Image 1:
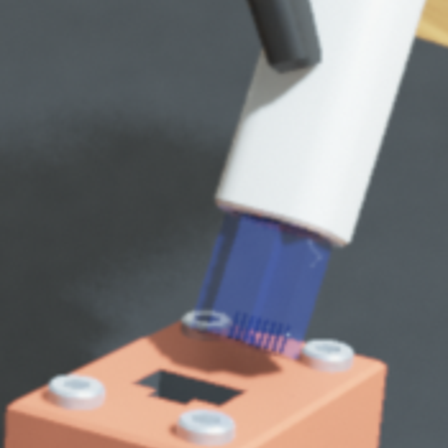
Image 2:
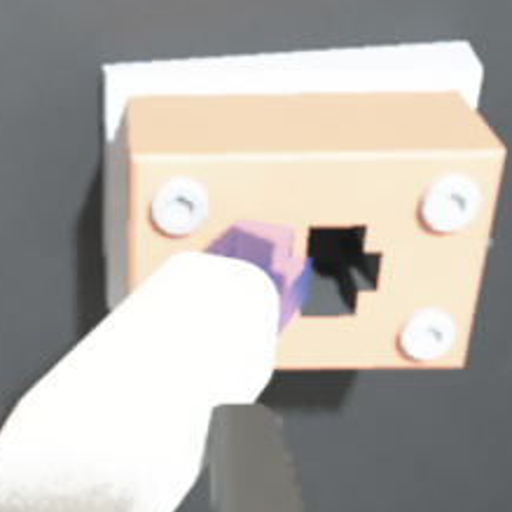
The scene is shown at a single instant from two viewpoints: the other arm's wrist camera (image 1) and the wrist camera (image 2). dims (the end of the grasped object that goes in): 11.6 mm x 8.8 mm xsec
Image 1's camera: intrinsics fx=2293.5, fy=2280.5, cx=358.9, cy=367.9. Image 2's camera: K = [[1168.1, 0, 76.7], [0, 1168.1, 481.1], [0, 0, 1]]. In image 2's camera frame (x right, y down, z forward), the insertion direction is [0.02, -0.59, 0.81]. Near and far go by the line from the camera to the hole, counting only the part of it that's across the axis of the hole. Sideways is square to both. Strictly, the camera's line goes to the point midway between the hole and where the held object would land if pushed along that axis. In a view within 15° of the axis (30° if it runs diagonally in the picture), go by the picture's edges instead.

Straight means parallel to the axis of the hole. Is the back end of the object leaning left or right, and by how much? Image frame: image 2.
Left, 23°
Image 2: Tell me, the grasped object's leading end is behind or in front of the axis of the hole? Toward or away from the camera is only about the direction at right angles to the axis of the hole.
In front
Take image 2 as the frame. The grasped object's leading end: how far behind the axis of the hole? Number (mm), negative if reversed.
-4.9
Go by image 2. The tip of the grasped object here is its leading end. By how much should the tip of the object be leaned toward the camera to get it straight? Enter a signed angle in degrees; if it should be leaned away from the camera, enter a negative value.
11°
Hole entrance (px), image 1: [189, 387]
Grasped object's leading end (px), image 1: [242, 345]
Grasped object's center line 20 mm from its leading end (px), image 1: [292, 186]
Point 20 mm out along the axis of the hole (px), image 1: [202, 223]
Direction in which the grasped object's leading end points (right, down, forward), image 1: [-0.29, 0.95, -0.06]
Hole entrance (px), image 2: [332, 272]
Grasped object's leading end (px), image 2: [263, 269]
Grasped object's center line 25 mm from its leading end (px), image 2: [179, 365]
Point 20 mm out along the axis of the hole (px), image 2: [362, 357]
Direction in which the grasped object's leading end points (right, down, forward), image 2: [0.45, -0.51, 0.73]
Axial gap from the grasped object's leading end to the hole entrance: 3.4 mm
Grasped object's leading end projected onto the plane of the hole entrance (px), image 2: [260, 256]
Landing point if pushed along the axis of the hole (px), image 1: [240, 371]
